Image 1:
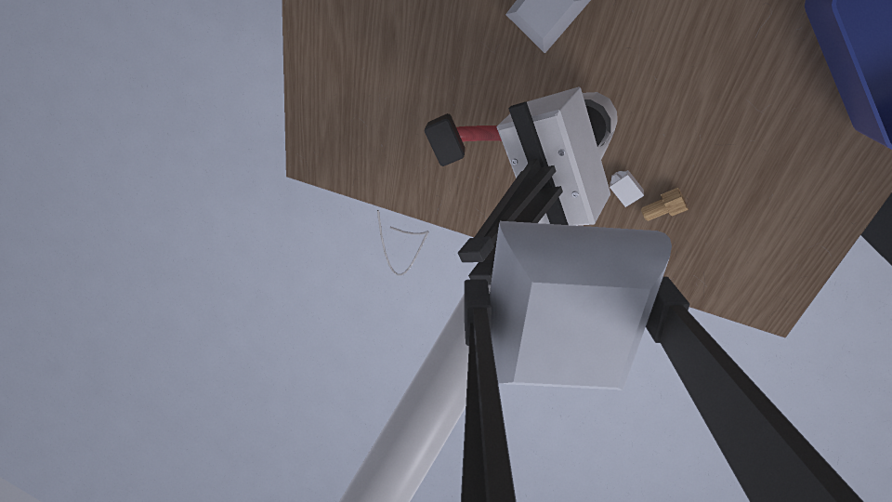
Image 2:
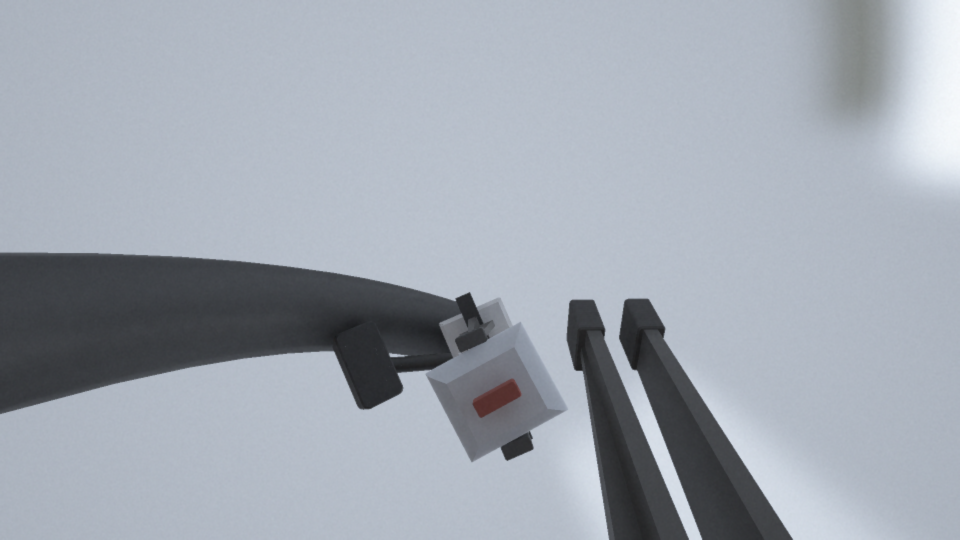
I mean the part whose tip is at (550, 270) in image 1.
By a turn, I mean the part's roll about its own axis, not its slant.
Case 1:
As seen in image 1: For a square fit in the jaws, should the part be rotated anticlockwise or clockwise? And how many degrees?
5° anticlockwise
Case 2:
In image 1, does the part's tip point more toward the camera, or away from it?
Away
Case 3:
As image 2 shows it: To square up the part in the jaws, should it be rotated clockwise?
Yes
